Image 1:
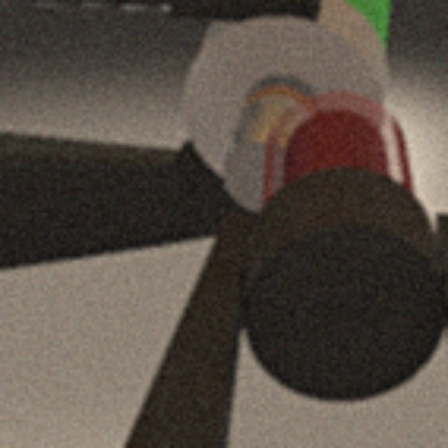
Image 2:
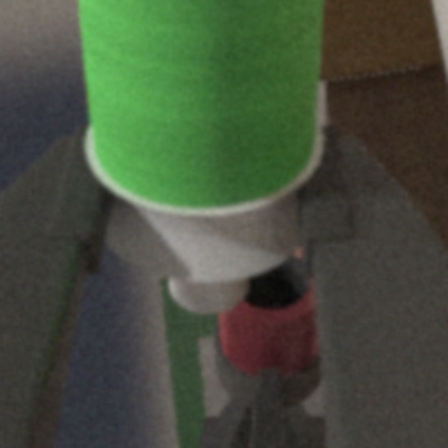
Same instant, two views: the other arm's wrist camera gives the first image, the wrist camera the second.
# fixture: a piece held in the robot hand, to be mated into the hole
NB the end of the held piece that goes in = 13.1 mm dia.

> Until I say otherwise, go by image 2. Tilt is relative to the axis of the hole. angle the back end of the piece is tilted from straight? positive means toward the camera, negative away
-7.6°
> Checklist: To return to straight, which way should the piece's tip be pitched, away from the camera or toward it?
The tip should be pitched 7.6° away from the camera.
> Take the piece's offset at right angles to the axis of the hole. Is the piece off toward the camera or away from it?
toward
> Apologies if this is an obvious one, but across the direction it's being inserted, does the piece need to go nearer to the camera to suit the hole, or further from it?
further
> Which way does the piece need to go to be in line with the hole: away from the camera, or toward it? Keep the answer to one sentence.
It needs to go away from the camera.
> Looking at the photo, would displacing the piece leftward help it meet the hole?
No
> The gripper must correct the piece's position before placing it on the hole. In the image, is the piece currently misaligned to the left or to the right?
To the left
